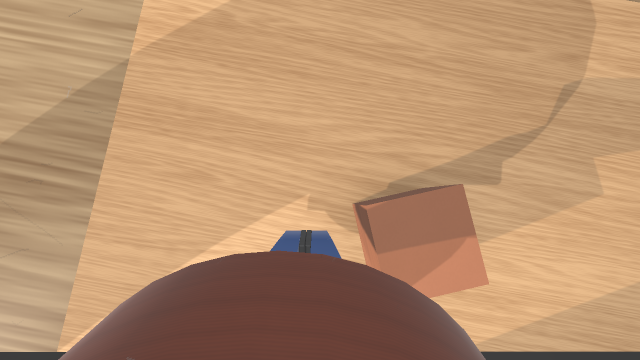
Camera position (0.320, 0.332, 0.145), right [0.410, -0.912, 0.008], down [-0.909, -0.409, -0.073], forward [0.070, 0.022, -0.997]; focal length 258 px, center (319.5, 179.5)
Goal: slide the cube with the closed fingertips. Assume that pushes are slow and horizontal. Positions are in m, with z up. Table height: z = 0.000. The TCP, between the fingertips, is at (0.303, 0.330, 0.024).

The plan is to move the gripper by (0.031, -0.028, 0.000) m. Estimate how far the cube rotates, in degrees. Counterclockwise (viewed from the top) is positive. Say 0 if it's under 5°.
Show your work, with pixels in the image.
The push goes from (306, 235) to (388, 198).
In the image, it goes mostly right.
The center of mass is at (408, 237).
The push's line passes above the center of mass.
Pushing right, above the center of mass, turns it clockwise.
Answer: -35

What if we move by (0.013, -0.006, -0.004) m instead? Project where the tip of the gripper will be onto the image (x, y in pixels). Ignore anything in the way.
(329, 215)

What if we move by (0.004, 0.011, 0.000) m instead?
(288, 217)
